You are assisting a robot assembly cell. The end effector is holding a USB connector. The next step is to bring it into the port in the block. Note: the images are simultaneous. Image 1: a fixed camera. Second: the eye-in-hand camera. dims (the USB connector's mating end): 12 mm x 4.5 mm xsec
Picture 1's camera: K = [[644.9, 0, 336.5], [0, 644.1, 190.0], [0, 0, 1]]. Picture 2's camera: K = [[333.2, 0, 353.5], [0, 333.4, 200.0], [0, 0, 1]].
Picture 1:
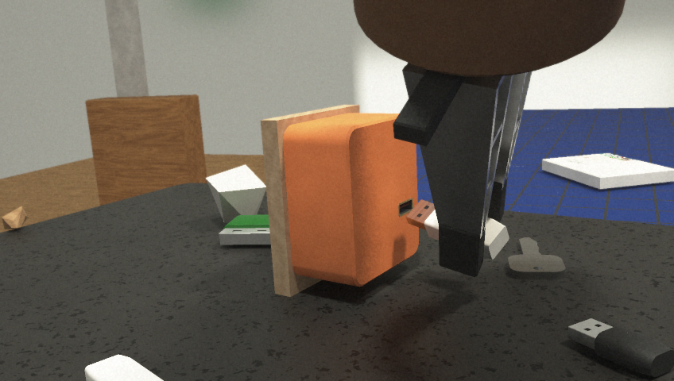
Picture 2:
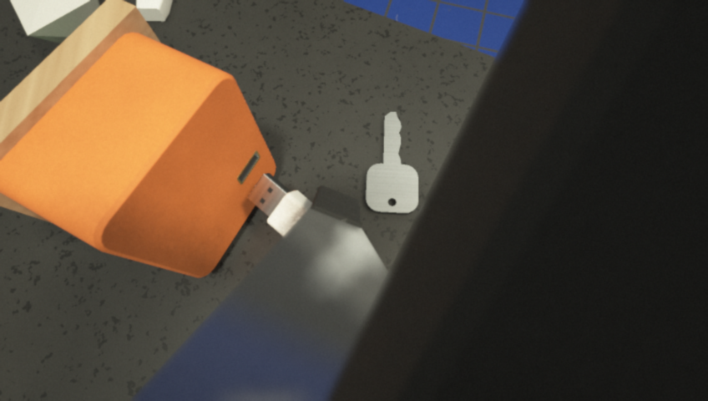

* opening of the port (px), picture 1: (405, 207)
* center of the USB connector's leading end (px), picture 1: (414, 211)
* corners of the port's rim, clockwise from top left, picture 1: (399, 205), (412, 199), (412, 209), (399, 215)
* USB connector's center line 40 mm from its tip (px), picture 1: (489, 239)
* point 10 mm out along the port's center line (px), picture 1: (425, 209)
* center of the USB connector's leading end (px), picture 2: (257, 184)
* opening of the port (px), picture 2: (248, 167)
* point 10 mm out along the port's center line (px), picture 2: (271, 178)
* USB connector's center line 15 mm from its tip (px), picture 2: (287, 210)
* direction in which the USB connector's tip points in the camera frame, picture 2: [-0.76, -0.64, 0.06]
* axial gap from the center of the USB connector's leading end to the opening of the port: 7 mm
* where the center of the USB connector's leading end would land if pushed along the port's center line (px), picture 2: (242, 177)
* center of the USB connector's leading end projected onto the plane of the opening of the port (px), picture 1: (401, 209)

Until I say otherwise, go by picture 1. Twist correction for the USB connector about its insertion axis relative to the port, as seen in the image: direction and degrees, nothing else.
clockwise 33°

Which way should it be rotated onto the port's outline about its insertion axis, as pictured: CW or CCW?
CW

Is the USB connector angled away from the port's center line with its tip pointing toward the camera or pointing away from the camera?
away

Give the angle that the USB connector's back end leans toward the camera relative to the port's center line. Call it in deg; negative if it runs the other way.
9

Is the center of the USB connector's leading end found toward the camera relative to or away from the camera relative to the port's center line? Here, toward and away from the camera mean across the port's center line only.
toward

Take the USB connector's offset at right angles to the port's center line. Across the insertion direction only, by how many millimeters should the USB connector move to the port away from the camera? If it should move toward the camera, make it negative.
+4 mm

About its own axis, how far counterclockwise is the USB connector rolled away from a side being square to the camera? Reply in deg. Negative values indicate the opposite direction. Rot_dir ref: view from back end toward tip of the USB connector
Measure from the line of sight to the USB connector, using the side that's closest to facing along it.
-33

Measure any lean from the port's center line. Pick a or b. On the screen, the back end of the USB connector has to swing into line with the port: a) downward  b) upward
b
